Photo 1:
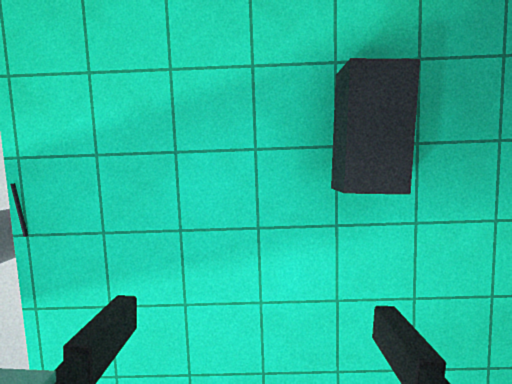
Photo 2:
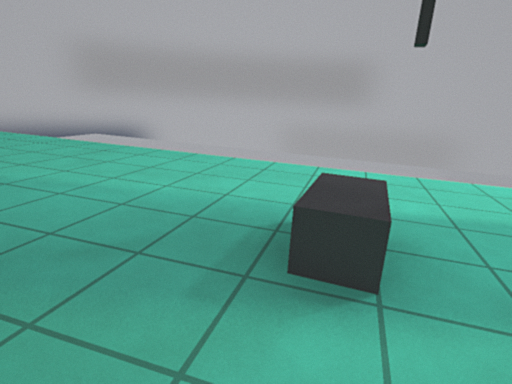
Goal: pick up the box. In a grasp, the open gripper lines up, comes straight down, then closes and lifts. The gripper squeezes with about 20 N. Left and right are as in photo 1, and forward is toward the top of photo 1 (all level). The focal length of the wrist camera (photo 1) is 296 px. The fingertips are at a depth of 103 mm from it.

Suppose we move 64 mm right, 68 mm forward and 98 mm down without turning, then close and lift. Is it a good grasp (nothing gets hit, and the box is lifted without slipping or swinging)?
Yes

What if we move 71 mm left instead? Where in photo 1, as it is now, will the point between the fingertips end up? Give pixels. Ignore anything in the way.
(52, 315)

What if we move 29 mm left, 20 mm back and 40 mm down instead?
(197, 312)

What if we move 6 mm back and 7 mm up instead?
(254, 346)
